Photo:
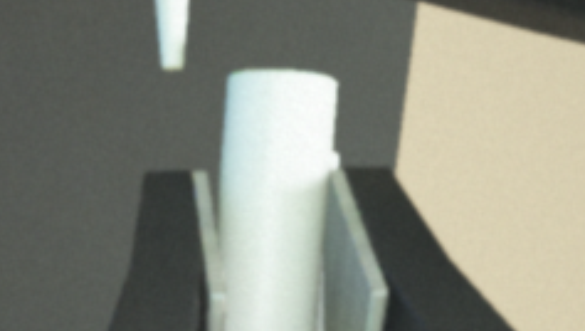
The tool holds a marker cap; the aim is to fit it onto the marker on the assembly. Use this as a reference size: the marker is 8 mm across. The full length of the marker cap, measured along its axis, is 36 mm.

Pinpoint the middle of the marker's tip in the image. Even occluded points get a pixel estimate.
(172, 67)
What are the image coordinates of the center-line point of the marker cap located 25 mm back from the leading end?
(264, 301)
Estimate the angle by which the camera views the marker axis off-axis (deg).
79°
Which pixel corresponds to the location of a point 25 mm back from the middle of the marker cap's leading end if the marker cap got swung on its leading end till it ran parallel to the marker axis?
(287, 302)
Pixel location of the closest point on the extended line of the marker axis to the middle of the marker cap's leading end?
(173, 91)
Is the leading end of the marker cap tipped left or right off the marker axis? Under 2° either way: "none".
right
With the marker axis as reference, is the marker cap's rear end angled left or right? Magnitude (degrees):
left, 6°
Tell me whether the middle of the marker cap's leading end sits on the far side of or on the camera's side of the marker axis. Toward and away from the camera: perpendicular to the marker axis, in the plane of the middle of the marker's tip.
camera's side
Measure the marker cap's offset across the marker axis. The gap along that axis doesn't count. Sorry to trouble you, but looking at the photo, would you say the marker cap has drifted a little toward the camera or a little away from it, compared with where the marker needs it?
toward
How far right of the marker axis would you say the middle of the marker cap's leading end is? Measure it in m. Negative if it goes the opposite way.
0.012
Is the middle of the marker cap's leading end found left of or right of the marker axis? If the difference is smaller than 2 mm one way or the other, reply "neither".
right
